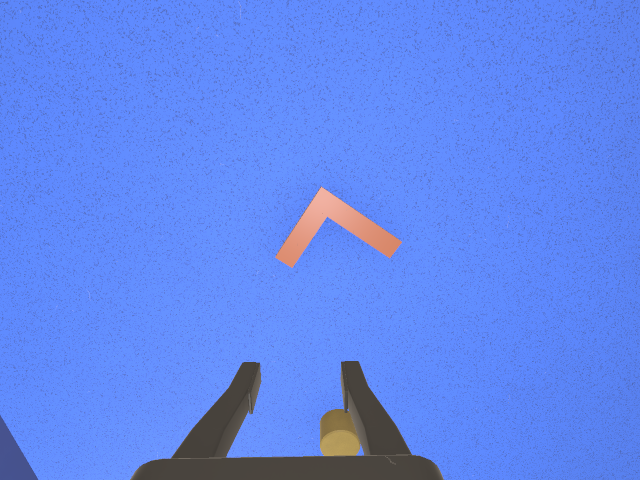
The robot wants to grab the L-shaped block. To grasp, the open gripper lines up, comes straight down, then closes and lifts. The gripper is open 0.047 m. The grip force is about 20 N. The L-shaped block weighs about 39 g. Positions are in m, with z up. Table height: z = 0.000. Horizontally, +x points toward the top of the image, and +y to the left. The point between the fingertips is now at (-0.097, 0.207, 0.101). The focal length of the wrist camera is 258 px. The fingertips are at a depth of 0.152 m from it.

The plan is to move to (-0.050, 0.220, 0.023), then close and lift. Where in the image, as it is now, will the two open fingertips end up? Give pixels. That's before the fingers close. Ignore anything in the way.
(261, 256) and (317, 255)

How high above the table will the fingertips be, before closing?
0.023 m

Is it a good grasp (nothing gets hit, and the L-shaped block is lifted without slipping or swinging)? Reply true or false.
false

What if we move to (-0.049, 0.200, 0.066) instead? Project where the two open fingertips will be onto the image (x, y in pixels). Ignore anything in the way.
(278, 273) and (348, 272)
